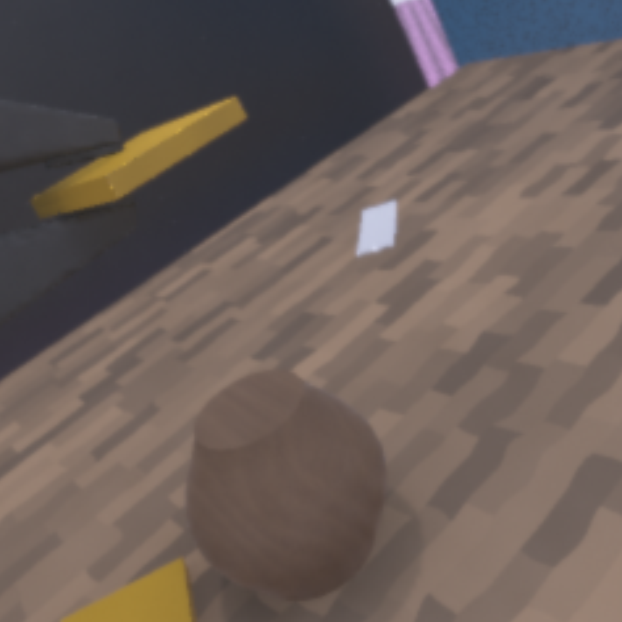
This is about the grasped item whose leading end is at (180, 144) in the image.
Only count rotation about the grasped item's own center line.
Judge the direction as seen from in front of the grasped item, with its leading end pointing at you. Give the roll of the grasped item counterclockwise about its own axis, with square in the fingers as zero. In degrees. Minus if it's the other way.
17
